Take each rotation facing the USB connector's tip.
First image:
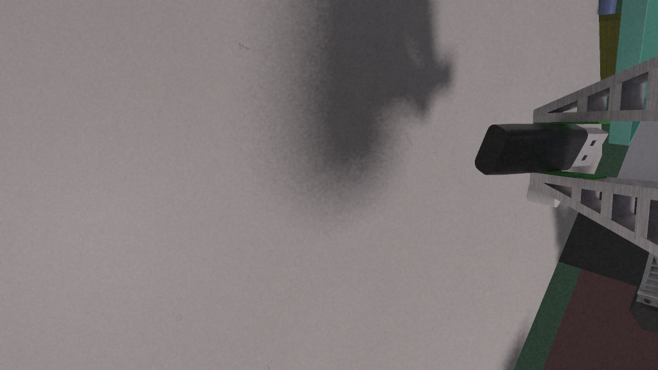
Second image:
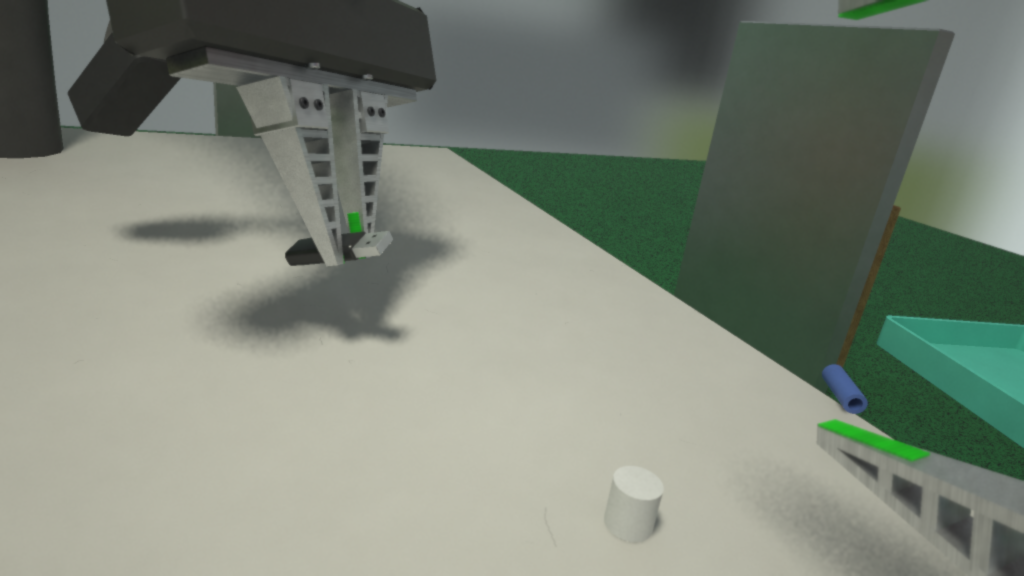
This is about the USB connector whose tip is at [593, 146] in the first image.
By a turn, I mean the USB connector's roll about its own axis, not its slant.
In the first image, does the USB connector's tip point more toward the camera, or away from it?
Away

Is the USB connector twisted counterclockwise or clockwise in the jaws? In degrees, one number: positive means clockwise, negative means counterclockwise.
-25

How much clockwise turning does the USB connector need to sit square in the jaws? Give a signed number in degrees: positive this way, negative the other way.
25
